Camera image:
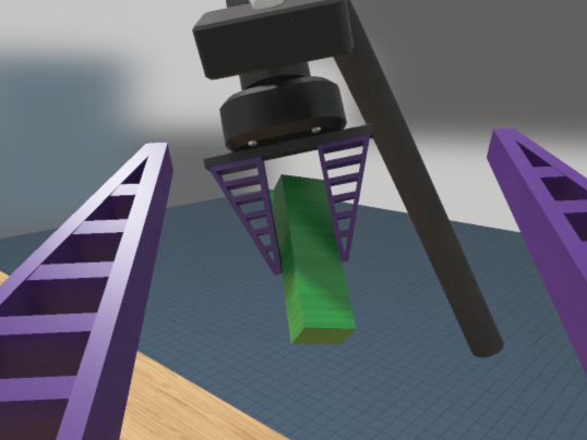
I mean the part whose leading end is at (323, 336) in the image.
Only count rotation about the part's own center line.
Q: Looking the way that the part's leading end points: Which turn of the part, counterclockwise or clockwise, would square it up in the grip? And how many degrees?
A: Clockwise, 30.0°
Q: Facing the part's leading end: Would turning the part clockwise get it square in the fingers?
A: No
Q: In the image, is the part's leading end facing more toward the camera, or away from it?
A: Toward
